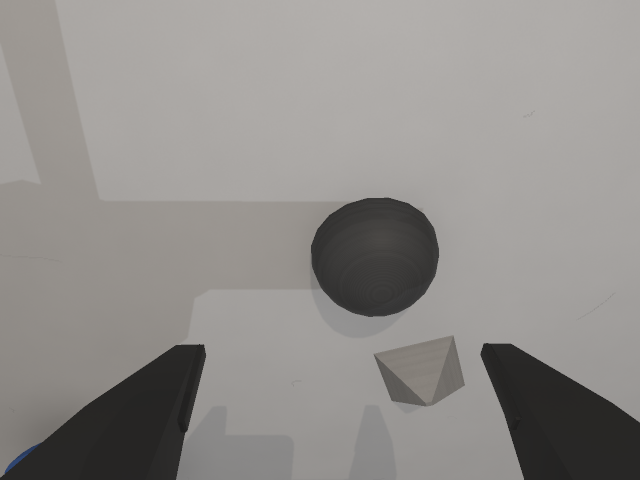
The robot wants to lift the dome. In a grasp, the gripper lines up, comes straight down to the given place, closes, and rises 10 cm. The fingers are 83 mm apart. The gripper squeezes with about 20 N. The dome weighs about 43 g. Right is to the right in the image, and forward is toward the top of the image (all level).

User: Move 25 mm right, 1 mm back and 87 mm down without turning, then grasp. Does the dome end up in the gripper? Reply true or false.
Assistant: false
